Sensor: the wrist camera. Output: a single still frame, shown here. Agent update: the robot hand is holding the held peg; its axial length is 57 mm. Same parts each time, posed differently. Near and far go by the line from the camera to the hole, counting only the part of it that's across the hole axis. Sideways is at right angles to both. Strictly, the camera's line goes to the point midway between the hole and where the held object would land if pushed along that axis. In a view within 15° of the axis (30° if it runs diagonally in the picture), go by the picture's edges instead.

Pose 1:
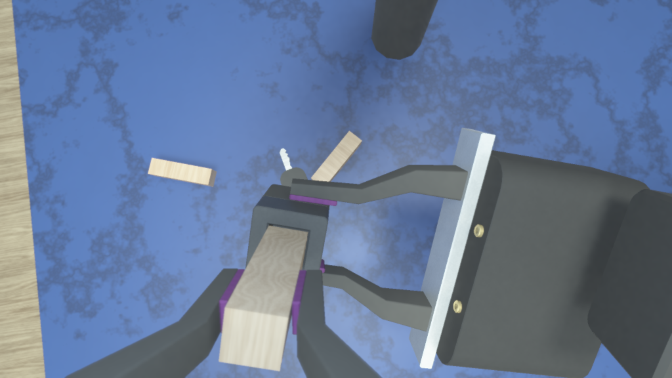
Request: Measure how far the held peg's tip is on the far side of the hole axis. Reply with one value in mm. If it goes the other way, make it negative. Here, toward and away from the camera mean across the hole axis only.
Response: 0
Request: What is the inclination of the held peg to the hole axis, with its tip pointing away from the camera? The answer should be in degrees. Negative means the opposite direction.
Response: 0
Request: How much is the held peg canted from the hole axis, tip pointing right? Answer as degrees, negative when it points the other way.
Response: 0
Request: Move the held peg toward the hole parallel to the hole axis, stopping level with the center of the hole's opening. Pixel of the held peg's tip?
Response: (285,246)

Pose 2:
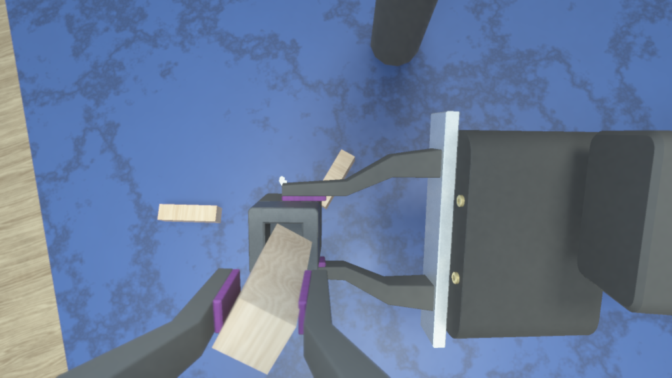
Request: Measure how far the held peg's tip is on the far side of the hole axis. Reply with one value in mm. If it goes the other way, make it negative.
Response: -1
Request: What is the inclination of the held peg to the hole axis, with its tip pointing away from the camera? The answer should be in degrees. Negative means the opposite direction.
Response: -4
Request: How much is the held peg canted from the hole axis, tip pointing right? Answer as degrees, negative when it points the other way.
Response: -2
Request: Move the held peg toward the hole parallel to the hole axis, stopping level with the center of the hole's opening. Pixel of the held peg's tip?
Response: (289,241)
